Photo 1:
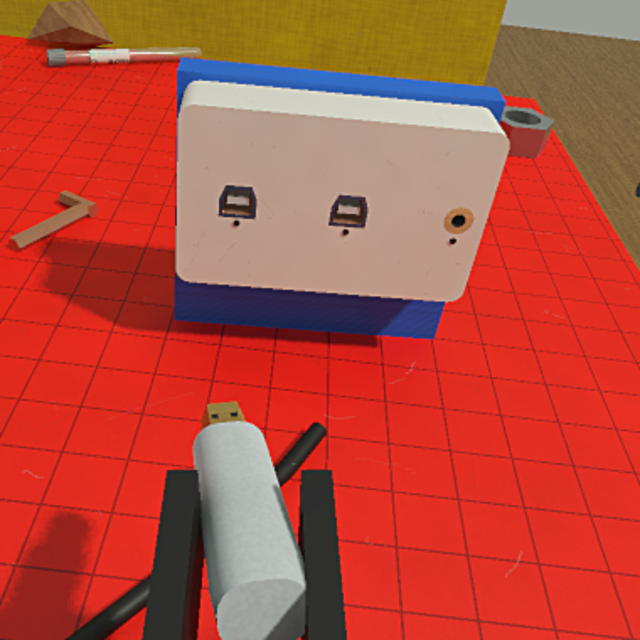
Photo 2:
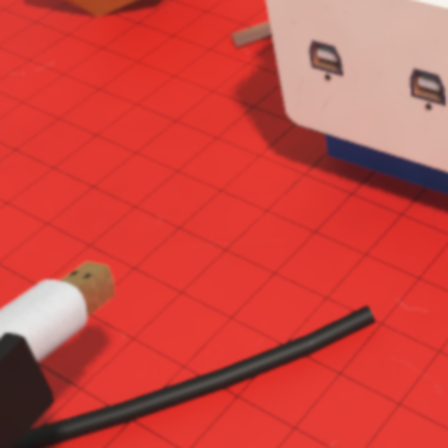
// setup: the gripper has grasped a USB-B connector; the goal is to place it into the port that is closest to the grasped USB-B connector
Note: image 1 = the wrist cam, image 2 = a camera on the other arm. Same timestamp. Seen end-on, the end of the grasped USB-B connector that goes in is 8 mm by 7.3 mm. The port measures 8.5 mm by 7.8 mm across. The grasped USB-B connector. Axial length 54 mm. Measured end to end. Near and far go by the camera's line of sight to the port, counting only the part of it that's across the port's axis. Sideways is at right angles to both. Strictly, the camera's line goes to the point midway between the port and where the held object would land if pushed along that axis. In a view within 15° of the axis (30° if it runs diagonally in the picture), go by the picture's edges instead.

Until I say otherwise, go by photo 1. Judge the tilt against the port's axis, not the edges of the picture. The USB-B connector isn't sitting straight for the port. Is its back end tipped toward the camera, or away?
Toward
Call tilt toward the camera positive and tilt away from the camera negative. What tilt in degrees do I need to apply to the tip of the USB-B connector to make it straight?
+19°
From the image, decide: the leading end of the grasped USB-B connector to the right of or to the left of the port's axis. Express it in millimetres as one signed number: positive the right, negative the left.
0.0
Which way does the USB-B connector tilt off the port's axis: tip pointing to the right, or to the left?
Left
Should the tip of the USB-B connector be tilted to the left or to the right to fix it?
The tip should be tilted to the right.
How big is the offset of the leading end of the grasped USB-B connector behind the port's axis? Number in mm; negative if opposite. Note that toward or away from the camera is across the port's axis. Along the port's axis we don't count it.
-0.9
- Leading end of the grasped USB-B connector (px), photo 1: (222, 419)
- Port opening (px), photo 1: (238, 202)
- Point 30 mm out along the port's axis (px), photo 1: (234, 256)
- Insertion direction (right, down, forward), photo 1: [0.00, -0.63, 0.78]
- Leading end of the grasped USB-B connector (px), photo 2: (99, 277)
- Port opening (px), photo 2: (325, 57)
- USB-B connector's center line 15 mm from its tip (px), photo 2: (53, 311)
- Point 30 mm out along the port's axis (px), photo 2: (262, 120)
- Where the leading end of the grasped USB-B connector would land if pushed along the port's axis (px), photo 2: (325, 55)
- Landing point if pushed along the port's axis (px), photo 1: (238, 199)
